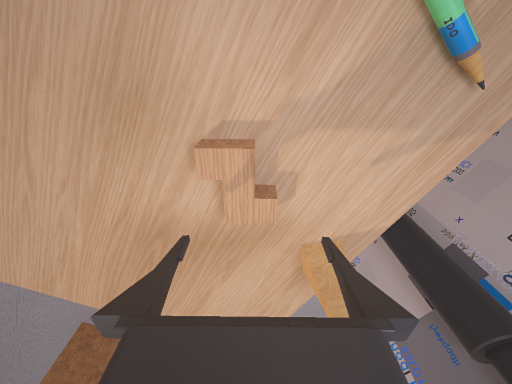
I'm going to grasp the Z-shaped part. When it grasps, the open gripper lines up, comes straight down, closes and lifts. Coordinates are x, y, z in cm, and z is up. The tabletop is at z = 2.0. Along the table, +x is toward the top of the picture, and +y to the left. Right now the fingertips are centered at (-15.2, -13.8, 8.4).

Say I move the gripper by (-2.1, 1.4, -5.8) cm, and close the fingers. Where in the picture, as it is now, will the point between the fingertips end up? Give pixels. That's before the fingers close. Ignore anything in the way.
(242, 215)

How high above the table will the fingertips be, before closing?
0.5 cm

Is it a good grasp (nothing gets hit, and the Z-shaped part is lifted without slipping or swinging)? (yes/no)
no

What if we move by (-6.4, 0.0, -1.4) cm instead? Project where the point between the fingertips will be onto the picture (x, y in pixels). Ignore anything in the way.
(255, 279)
